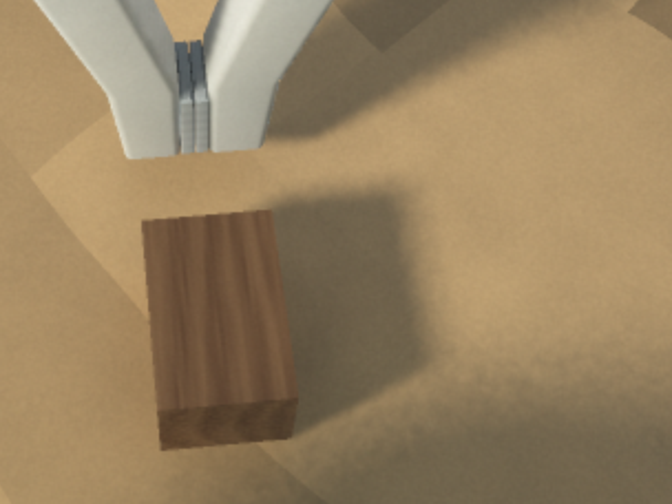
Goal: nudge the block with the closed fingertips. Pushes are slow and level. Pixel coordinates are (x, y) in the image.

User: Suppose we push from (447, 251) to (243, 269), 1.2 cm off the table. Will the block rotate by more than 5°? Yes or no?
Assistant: Yes

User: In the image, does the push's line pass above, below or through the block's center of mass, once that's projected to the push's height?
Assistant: Above it

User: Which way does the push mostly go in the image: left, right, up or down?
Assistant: left
